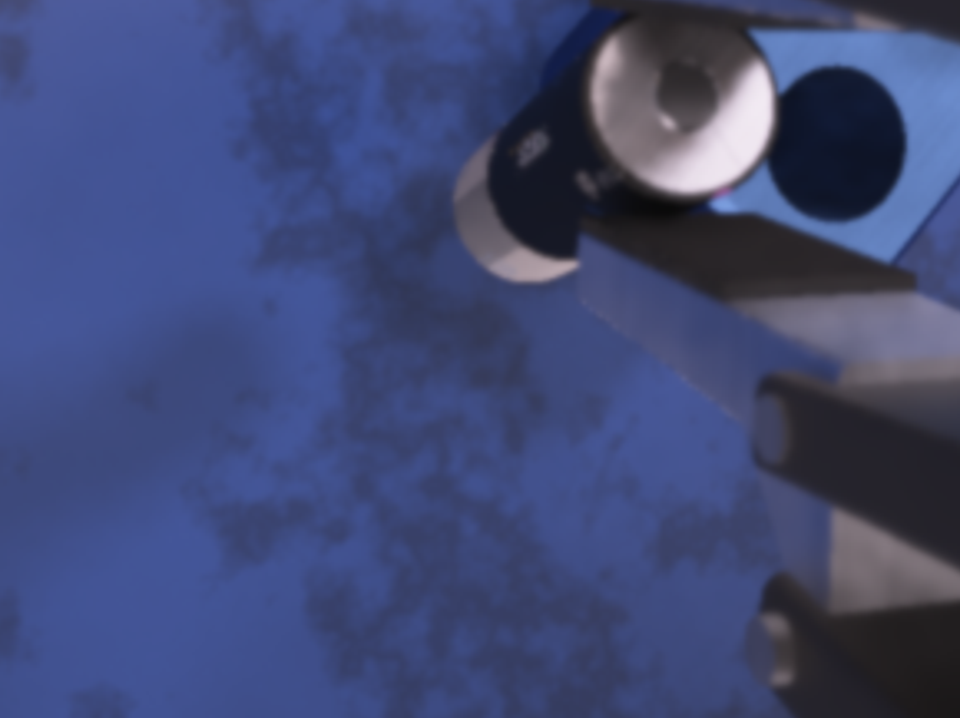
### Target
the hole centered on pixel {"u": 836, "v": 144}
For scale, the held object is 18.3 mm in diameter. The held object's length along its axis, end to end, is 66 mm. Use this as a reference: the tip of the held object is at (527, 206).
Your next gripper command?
Swing the held object's rear end 12.5° toward the bottom of the picture and 6.9° further from the camera, pivoting on its leading end. Shift the held object 15.4 mm toward the top of the picture and 41.0 mm further from the camera. Then guide it straight in.
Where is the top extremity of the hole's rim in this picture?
(850, 66)
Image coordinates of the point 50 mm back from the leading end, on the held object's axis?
(637, 130)
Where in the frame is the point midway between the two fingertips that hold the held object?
(671, 110)
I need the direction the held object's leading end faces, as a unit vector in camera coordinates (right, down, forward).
[-0.23, 0.29, 0.93]
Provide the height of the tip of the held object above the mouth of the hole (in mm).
3.4 mm
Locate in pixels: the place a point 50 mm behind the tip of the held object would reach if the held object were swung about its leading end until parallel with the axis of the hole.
(677, 255)
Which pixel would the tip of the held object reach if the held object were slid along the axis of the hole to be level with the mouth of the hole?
(519, 203)
